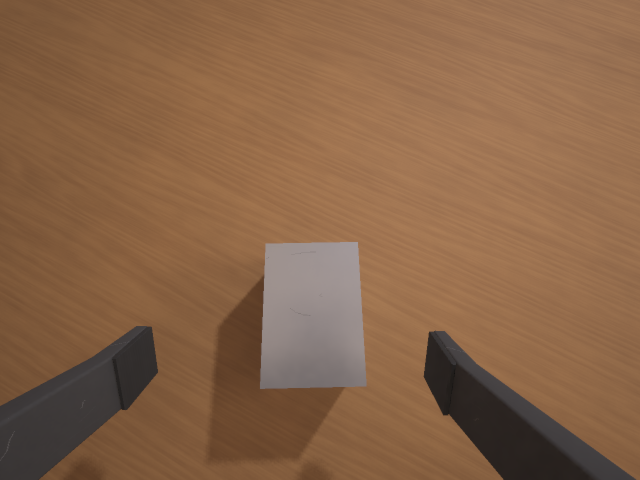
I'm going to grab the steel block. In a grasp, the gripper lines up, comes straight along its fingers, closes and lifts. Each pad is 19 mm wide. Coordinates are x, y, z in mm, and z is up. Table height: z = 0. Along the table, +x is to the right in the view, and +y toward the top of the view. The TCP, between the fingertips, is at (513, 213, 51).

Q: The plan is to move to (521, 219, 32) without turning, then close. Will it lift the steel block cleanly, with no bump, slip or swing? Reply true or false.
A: true

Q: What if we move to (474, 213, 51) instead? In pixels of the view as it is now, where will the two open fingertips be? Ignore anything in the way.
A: (47, 349) and (317, 354)

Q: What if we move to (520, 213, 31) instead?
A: (198, 345) and (424, 348)

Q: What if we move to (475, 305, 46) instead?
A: (115, 140) and (320, 143)

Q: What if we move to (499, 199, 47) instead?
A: (119, 388) and (387, 392)
